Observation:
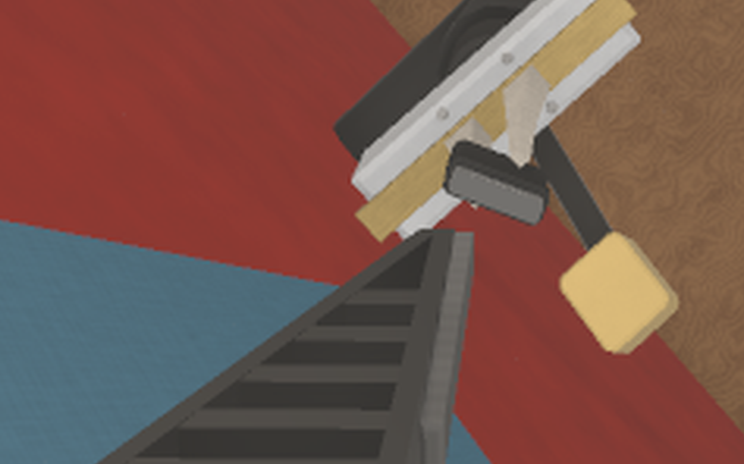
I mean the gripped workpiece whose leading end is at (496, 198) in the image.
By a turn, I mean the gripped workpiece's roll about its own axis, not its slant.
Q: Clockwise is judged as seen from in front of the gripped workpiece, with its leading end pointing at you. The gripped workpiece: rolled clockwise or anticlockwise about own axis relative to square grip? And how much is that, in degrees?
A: 27° anticlockwise
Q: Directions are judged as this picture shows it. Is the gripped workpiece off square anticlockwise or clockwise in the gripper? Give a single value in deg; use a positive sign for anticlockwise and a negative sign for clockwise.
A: 27
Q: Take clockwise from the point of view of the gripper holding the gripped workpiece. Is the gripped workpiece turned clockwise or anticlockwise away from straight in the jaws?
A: clockwise
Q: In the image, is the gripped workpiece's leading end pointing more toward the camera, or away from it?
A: toward
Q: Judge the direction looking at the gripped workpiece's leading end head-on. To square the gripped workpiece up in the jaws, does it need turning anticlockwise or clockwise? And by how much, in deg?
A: 27° clockwise
